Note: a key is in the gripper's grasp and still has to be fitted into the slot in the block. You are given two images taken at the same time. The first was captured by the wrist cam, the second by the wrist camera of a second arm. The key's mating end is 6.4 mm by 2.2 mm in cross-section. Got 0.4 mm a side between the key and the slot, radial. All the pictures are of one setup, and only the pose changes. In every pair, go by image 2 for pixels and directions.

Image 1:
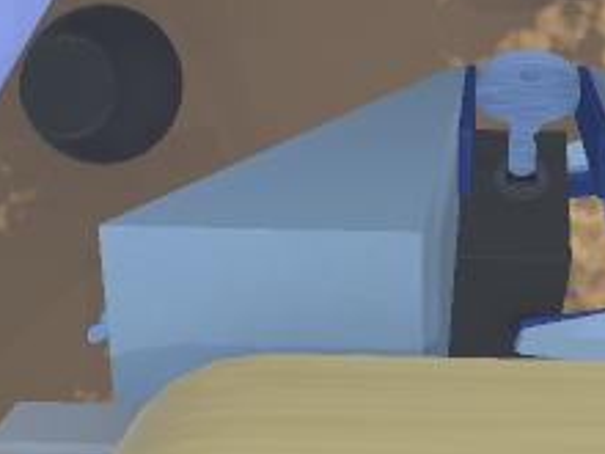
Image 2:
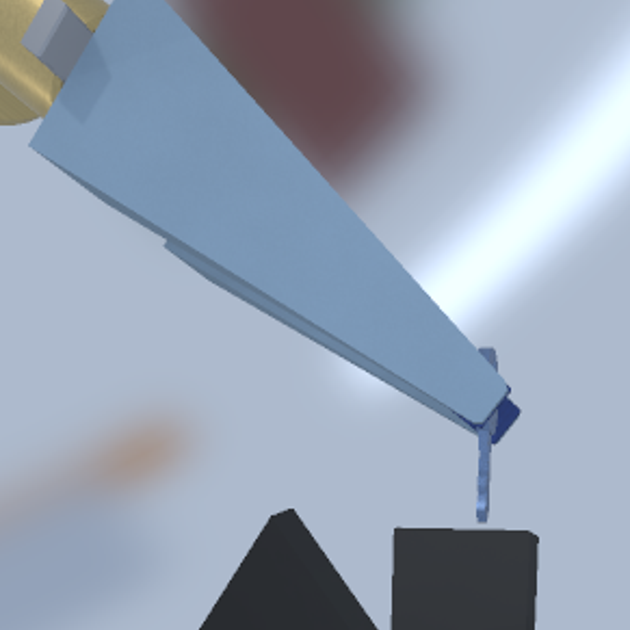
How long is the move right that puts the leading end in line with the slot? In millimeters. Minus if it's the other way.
0
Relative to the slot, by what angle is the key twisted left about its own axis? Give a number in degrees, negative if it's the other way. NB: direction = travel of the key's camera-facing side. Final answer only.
0
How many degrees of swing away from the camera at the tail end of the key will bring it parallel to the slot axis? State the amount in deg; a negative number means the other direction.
0
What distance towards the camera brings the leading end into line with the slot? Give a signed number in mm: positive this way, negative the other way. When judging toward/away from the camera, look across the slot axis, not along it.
0
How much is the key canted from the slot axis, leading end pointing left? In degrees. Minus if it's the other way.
0
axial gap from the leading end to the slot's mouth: 2 mm

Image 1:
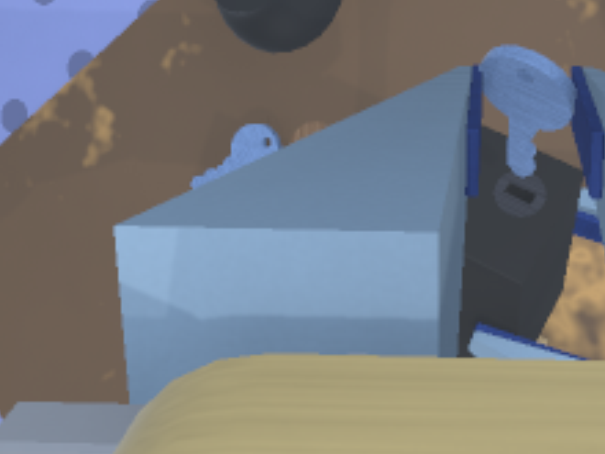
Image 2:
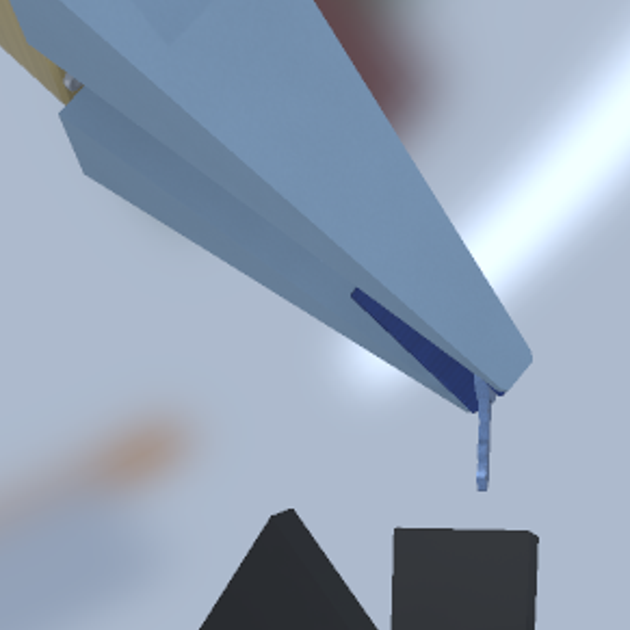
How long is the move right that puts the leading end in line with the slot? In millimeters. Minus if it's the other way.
0
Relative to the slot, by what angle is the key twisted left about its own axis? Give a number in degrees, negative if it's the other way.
0
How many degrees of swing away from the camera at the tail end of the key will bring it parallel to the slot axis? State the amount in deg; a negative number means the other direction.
0
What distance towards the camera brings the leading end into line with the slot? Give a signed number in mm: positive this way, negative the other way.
0
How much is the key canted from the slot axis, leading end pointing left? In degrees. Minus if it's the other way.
0
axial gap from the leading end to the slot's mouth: 10 mm

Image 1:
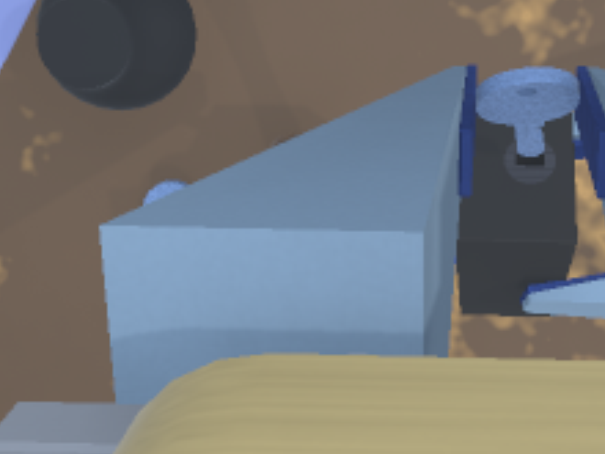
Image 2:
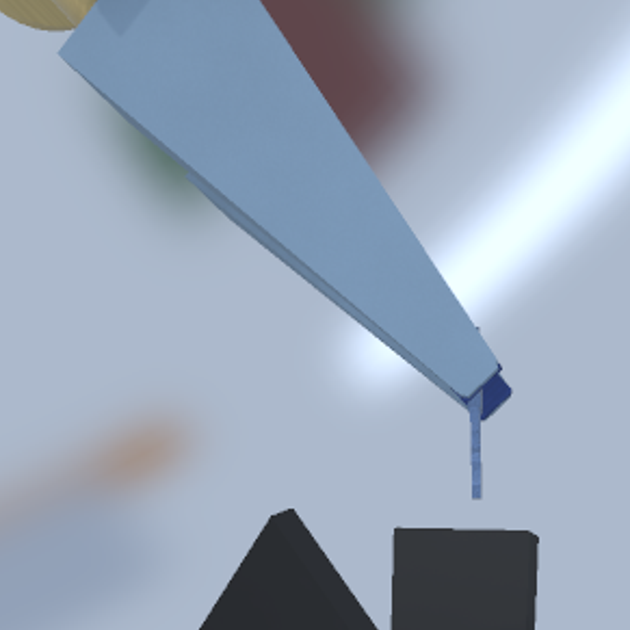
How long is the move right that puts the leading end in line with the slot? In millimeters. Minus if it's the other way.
2
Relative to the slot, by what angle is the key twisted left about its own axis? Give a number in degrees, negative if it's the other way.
-6
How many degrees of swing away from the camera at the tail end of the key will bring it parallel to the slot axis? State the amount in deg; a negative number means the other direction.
-5
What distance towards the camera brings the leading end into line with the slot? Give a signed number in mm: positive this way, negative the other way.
0
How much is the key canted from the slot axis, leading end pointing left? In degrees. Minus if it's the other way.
-3
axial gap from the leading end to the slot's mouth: 8 mm
